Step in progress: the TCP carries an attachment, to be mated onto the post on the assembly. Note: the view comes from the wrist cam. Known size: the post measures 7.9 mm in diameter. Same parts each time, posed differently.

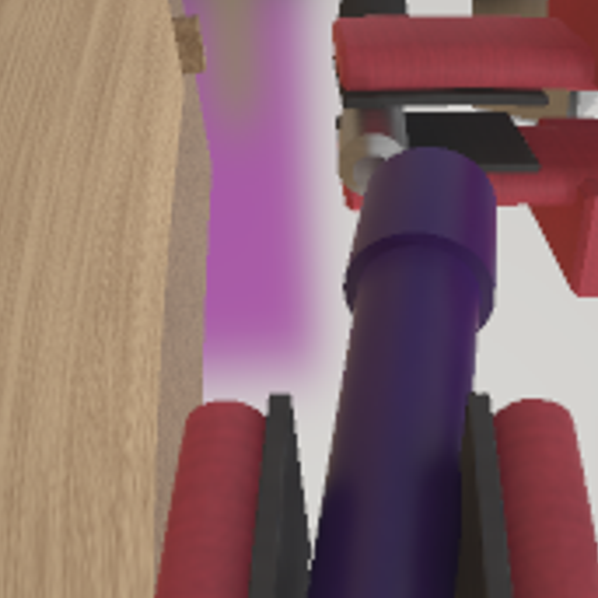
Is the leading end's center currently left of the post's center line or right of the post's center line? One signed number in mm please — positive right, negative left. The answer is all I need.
6

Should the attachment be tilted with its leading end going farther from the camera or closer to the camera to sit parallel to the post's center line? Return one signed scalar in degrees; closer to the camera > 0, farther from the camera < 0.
-3.4
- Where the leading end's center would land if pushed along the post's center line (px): (426, 173)

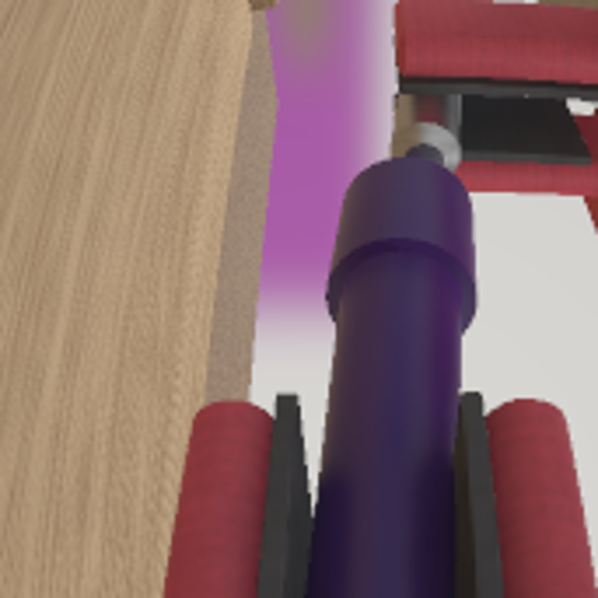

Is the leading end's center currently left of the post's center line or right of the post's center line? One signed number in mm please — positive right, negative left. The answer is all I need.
-1

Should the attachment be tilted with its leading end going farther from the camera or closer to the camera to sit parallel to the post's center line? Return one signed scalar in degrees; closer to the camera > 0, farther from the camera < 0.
2.4
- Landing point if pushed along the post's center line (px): (412, 169)

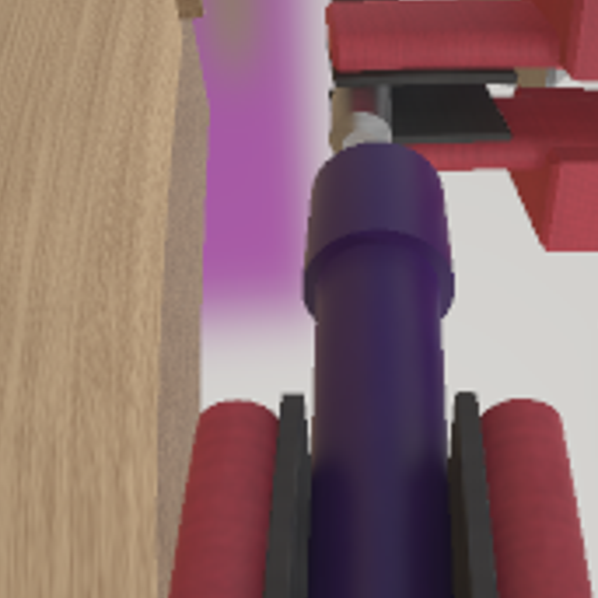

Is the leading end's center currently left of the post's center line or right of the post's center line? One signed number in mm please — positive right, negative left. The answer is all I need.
2

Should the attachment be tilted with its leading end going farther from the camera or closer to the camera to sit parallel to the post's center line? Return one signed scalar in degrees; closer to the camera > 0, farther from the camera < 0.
-0.6
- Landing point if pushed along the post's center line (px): (376, 113)

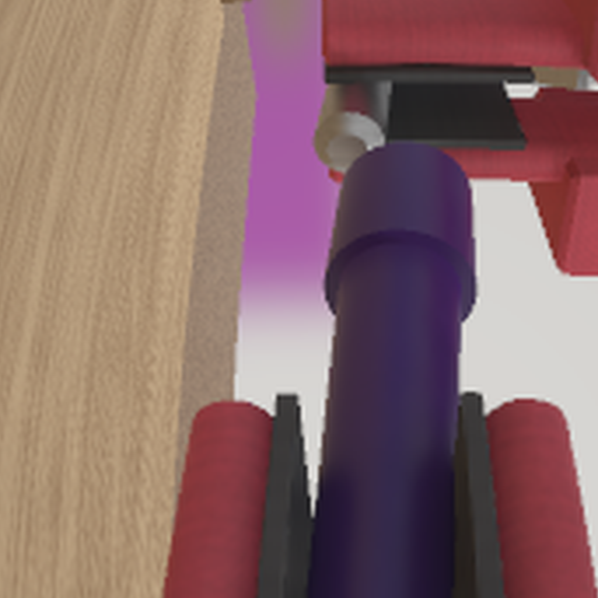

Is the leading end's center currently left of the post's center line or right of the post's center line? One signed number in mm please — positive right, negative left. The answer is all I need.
7

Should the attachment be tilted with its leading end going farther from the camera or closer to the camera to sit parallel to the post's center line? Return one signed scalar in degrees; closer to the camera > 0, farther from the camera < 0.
0.0
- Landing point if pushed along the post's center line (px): (408, 160)

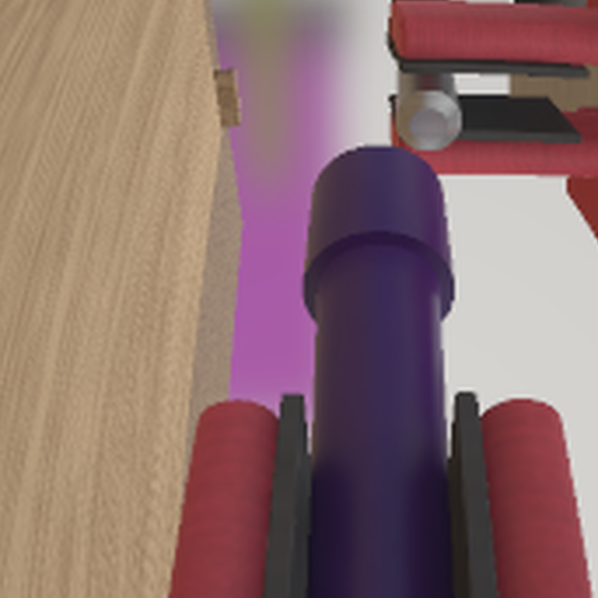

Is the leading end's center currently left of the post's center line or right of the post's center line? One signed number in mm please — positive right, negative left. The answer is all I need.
-5

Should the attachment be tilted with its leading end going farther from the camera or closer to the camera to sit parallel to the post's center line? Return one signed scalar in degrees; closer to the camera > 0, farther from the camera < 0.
-8.6
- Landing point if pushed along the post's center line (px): (382, 147)

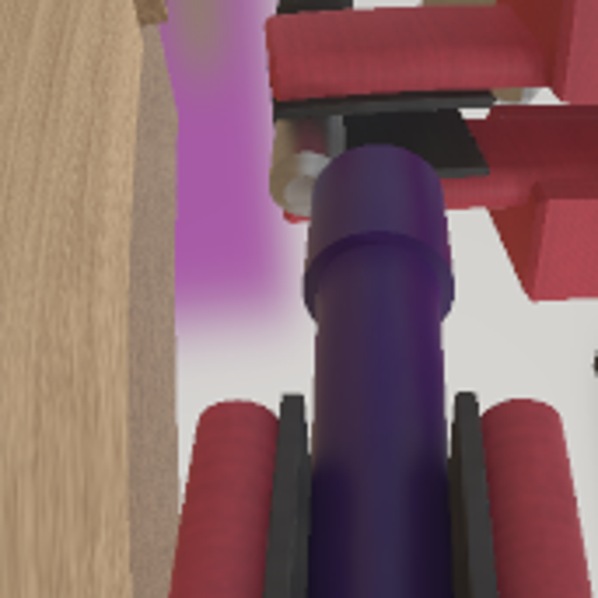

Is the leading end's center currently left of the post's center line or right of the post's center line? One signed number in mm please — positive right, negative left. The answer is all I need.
7

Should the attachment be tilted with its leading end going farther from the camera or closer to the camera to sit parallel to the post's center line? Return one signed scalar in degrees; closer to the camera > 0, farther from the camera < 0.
0.1
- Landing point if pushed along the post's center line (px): (377, 197)

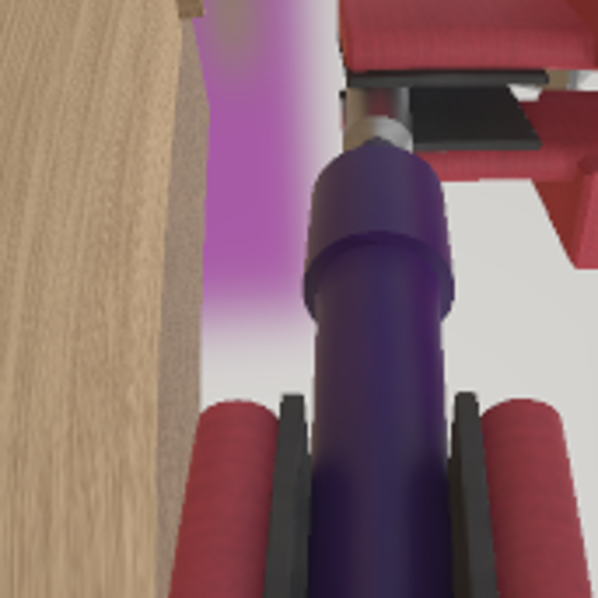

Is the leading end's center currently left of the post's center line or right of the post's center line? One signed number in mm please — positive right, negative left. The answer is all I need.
0

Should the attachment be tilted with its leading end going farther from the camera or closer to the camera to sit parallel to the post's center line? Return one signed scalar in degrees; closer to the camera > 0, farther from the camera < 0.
0.0
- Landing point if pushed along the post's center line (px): (377, 154)
